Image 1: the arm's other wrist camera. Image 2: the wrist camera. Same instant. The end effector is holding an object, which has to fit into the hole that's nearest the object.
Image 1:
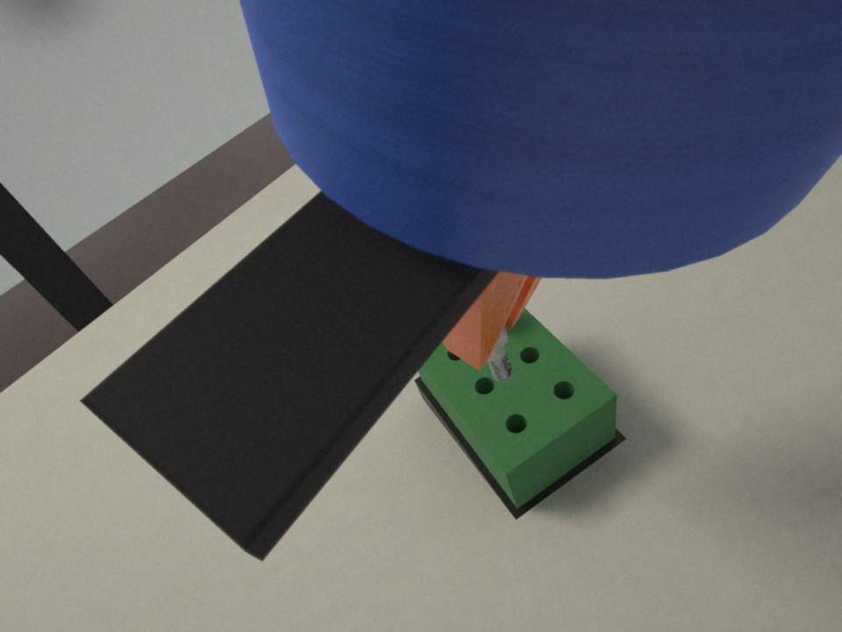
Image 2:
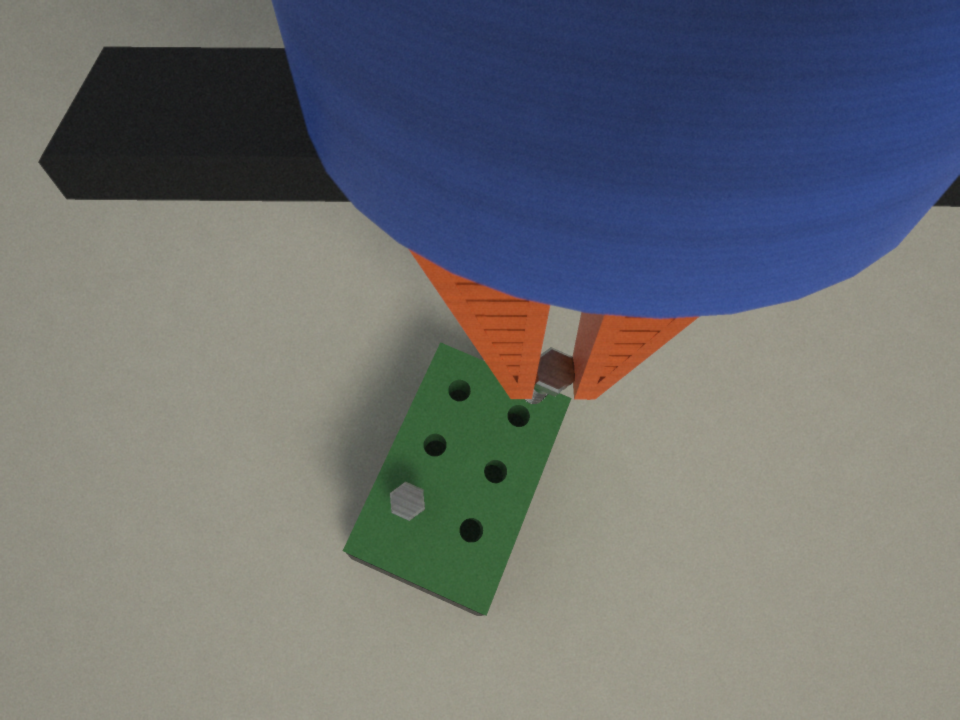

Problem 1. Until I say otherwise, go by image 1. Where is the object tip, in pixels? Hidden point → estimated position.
[502, 373]
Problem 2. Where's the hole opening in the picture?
[516, 423]
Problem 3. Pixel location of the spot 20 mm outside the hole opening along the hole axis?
[506, 387]
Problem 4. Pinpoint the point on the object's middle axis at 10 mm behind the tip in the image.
[495, 352]
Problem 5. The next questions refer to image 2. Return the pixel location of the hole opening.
[518, 415]
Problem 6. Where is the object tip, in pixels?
[533, 393]
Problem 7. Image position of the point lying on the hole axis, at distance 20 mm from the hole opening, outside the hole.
[529, 399]
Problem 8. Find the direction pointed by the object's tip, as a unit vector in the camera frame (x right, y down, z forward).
[-0.12, 0.27, 0.96]
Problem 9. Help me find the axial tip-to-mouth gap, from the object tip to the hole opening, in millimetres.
27 mm
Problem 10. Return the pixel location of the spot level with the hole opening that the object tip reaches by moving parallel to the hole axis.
[518, 416]
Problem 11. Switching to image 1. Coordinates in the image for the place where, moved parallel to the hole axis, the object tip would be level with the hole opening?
[516, 423]
